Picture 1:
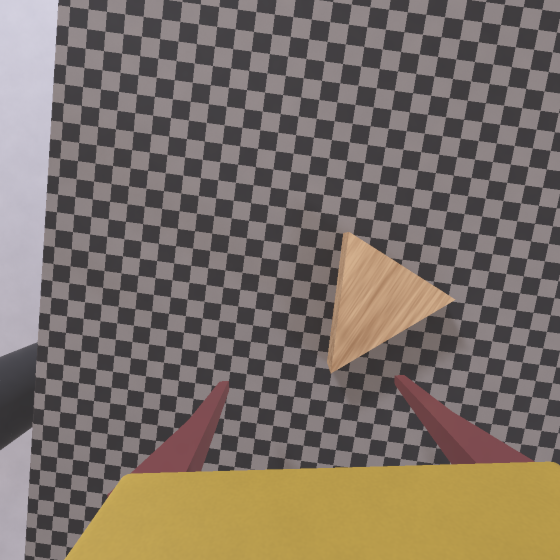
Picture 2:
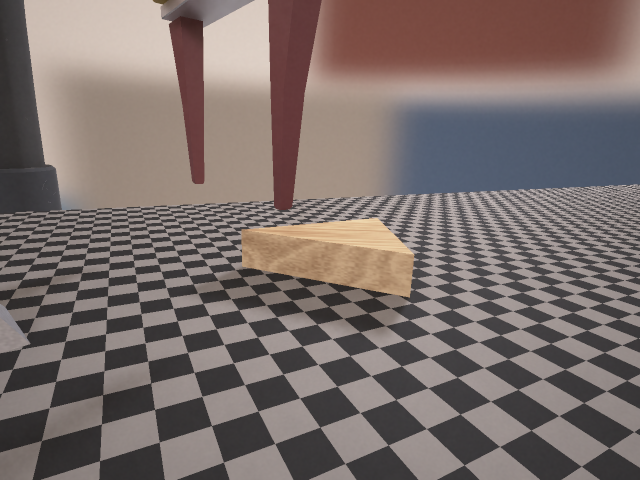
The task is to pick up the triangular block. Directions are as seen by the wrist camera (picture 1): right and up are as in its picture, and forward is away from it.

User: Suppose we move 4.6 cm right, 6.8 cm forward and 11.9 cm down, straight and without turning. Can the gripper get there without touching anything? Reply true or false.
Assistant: false

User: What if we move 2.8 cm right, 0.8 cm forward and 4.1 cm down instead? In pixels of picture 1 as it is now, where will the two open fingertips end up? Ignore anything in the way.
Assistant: (284, 458) and (442, 454)

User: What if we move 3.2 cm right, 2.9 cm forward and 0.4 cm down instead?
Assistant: (292, 376) and (433, 371)

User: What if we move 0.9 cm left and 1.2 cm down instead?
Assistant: (209, 408) and (375, 403)
